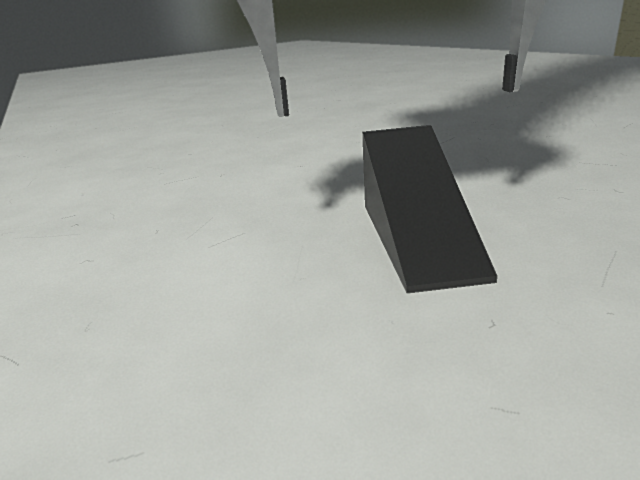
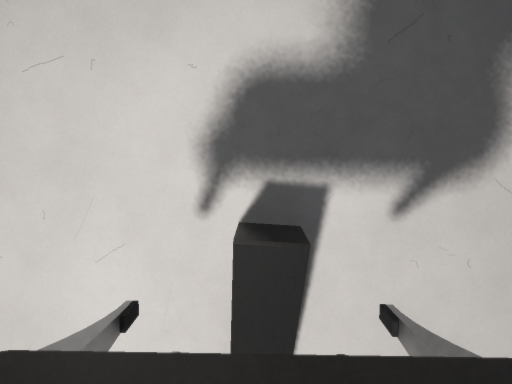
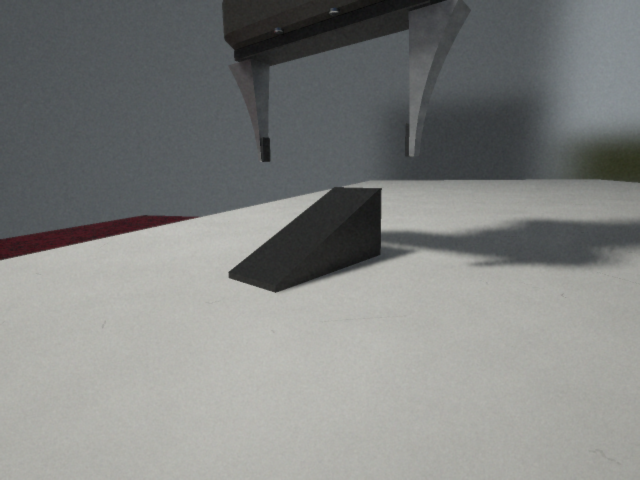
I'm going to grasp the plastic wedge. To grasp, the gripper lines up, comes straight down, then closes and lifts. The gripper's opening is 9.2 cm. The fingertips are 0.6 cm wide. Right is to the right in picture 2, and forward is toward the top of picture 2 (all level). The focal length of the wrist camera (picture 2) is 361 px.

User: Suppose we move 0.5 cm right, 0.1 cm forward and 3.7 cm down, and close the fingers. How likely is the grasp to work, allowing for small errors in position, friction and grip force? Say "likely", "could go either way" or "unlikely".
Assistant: likely
